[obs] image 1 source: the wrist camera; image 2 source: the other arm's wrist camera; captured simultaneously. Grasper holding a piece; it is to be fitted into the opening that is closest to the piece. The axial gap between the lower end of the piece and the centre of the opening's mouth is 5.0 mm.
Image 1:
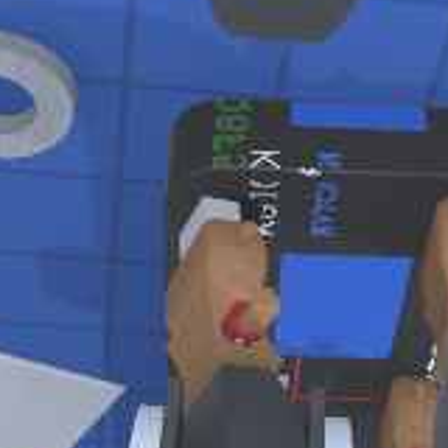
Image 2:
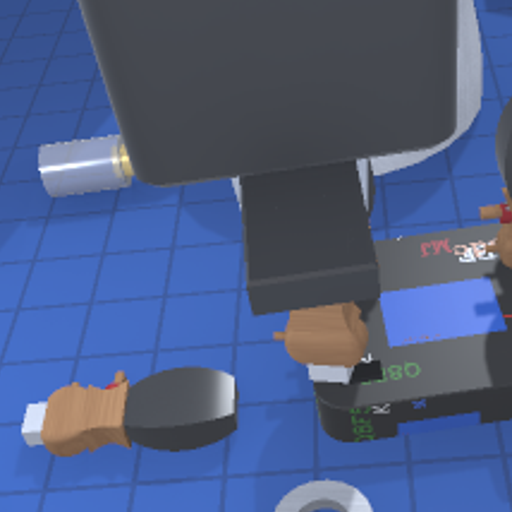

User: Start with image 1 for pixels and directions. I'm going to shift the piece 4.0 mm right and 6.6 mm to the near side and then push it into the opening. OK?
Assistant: No. That move goes the wrong way. Tilt the piece's tail end 7° left, pivoting on its tip. Roll it 20° counterclockwise, as seen from its tail end. Move the piece 4.0 mm right and 6.6 mm to the far side. Then guide it straight in.
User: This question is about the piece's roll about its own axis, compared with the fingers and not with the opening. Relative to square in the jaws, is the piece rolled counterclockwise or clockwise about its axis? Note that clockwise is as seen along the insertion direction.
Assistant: Clockwise
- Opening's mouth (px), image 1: (237, 219)
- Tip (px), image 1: (208, 218)
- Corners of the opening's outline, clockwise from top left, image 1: (215, 195), (261, 197), (258, 241), (214, 240)
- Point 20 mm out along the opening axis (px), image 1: (232, 345)
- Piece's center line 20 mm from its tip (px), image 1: (221, 351)
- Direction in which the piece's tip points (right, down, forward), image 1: [-0.14, -0.68, 0.72]
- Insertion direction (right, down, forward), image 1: [-0.01, -0.69, 0.72]
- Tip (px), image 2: (332, 374)
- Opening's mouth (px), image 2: (360, 372)
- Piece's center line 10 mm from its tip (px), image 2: (326, 340)
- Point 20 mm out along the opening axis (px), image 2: (353, 310)
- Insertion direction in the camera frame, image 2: [0.10, 0.69, 0.72]
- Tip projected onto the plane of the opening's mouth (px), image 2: (334, 389)
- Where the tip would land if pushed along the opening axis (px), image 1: (210, 189)
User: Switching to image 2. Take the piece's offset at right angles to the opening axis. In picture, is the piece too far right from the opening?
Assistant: No
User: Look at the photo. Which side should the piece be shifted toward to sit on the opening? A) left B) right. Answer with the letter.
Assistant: B
